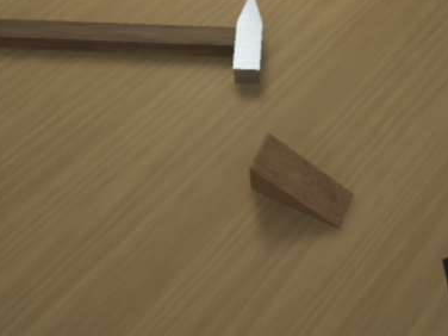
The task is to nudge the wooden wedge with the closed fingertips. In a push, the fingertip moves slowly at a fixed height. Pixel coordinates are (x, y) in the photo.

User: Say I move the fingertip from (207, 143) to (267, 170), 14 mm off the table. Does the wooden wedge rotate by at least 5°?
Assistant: No.
